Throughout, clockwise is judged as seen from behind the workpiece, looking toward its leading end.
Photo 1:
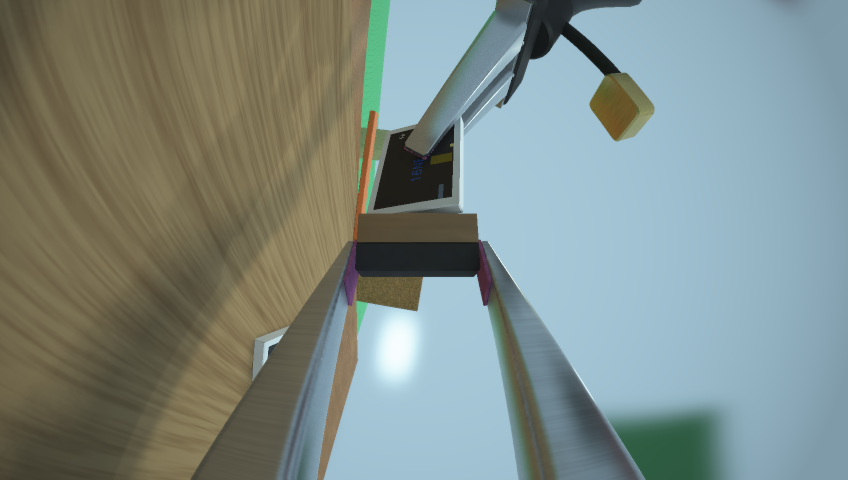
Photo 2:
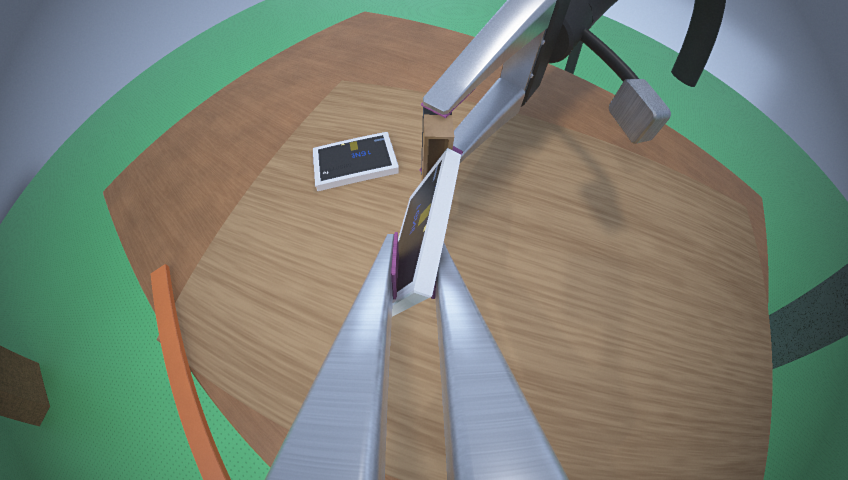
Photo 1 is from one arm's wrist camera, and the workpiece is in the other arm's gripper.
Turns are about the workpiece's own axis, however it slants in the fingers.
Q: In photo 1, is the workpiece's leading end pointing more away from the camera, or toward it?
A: Toward
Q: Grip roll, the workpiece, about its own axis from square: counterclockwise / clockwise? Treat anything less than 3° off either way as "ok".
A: Clockwise
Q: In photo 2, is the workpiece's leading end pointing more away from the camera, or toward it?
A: Away
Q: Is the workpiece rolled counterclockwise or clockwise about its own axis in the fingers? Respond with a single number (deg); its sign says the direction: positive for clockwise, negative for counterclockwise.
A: 22.0
